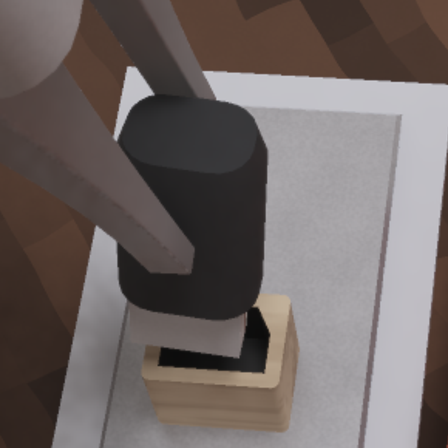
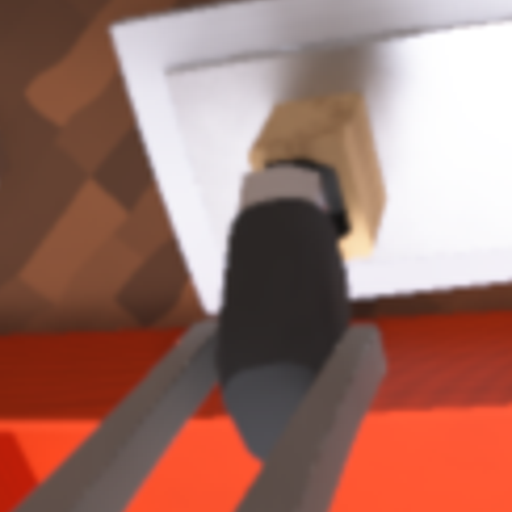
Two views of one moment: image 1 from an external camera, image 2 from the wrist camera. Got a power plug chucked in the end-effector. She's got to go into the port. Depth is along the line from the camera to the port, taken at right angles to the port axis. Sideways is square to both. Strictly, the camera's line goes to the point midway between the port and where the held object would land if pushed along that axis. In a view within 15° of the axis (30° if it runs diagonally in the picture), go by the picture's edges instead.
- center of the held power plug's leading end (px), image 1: [191, 321]
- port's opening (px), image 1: [216, 336]
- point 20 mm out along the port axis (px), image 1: [201, 284]
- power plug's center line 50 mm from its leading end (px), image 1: [190, 132]
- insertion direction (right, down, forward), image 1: [0.04, 0.46, 0.88]
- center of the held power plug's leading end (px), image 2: [291, 210]
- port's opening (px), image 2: [310, 204]
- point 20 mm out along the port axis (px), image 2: [286, 266]
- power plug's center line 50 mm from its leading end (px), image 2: [285, 418]
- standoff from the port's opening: 7 mm
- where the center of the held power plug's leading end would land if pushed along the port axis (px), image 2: [300, 189]
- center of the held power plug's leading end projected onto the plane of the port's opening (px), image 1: [197, 340]
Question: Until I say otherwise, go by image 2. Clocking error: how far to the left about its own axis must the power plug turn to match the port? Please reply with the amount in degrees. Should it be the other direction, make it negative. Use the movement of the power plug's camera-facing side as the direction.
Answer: 1
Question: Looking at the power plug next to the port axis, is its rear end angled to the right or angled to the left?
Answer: right
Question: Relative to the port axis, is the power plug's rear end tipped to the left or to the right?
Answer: right
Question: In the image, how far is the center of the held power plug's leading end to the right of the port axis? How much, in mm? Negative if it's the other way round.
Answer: -3
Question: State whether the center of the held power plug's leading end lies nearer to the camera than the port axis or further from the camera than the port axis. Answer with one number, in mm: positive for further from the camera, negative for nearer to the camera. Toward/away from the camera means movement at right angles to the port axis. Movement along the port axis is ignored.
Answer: -2
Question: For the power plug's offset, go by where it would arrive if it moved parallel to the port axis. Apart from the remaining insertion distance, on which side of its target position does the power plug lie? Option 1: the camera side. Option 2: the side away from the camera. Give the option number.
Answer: 1
